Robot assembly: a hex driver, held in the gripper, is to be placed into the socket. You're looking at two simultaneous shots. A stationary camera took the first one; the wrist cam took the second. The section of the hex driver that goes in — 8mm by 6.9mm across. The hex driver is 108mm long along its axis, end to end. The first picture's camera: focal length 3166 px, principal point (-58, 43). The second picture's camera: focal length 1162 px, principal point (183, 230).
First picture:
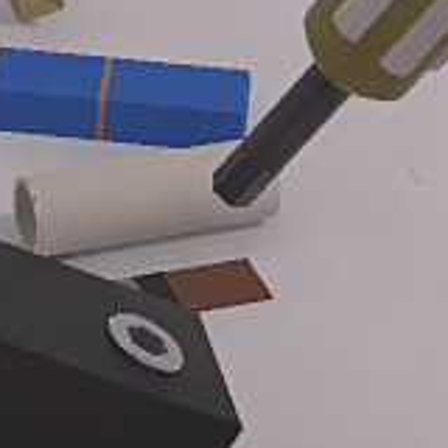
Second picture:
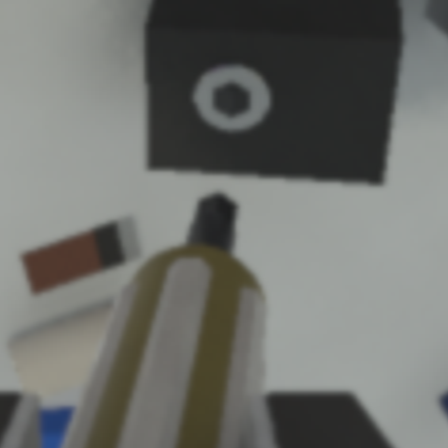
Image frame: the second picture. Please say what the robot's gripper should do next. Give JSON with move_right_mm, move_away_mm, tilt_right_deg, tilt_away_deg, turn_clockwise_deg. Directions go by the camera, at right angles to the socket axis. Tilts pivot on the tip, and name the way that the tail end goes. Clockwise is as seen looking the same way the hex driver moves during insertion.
{"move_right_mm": -0.4, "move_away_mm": -4.5, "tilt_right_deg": 2, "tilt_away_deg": 14, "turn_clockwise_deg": -5}
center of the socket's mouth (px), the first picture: (147, 340)
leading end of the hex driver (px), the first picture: (228, 191)
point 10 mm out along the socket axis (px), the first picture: (177, 295)
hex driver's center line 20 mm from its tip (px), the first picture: (297, 116)
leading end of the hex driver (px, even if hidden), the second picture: (217, 211)
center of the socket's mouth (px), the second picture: (231, 99)
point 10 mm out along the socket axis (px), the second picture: (227, 128)
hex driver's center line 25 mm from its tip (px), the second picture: (203, 273)
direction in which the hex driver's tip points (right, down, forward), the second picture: [0.11, -0.40, 0.91]
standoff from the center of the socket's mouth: 29 mm
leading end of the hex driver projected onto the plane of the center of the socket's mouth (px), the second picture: (230, 120)
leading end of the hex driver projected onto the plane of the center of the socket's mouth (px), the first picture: (141, 324)
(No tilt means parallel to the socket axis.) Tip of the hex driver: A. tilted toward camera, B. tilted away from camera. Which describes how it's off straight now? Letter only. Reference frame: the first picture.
B
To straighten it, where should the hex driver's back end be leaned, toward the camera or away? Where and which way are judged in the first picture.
It should be leaned away from the camera.
